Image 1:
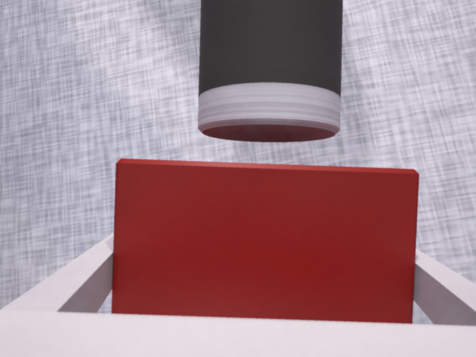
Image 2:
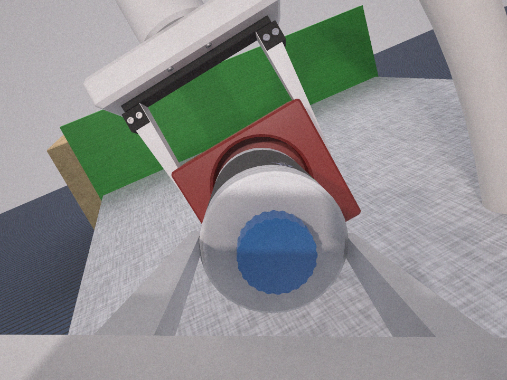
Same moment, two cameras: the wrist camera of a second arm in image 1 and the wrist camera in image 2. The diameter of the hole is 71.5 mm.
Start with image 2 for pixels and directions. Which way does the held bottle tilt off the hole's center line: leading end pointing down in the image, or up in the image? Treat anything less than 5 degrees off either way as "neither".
neither

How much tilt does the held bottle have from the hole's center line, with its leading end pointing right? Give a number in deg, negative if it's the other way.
-1.5

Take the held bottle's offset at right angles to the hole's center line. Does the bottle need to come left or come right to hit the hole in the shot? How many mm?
Right, 0.9 mm

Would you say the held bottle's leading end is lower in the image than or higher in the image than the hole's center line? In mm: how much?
Lower, 2.9 mm

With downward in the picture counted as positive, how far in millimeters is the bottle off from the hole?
+2.9 mm

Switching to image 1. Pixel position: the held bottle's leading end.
x=267, y=134

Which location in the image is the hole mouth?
x=261, y=165

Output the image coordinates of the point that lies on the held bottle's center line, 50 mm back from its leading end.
x=270, y=27

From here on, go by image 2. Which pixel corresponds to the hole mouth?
x=261, y=186

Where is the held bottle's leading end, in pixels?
x=261, y=194

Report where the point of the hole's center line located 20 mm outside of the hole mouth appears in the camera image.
x=262, y=191

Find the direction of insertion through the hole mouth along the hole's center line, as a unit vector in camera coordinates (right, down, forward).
[-0.01, -0.18, 0.98]

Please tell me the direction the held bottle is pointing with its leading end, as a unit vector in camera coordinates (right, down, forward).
[-0.04, -0.21, 0.98]

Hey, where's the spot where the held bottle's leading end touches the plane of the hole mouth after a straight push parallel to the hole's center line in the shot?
x=260, y=190

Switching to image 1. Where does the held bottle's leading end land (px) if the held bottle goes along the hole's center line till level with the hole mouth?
x=266, y=165
